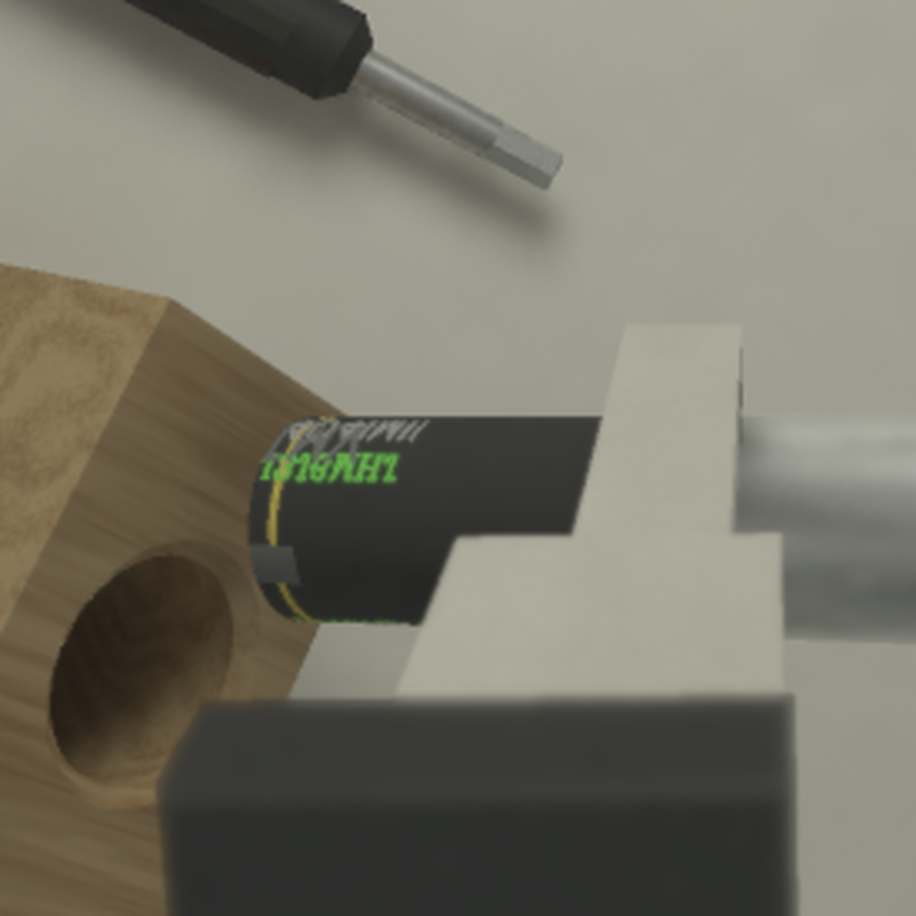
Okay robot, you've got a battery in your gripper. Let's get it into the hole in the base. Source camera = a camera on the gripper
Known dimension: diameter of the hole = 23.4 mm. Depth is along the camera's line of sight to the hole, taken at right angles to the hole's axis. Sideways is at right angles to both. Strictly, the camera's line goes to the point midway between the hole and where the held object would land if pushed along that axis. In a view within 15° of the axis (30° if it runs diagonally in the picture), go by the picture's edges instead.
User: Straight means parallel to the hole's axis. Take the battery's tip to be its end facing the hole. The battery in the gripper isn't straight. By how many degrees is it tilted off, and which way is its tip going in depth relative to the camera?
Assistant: 8°, tip toward the camera

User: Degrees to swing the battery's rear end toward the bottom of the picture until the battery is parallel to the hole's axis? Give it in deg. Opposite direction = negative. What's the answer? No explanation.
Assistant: 13

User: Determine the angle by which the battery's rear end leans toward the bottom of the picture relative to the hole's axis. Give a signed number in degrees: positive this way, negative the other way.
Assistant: -13

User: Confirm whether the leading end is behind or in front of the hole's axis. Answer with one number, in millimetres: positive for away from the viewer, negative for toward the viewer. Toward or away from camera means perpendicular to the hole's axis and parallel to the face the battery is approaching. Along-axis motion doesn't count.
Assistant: 3.8
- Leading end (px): (305, 518)
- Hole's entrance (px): (159, 673)
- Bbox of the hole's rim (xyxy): [63, 559, 246, 789]
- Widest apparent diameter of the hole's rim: 244 px
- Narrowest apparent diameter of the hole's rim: 163 px
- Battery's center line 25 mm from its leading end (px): (518, 521)
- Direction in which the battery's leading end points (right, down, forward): [-0.94, 0.05, 0.34]
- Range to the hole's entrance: 21.0 cm
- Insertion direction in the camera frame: [-0.85, -0.10, 0.52]
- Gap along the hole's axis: 7.8 mm
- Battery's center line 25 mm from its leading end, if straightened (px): (488, 569)
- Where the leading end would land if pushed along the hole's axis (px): (252, 503)
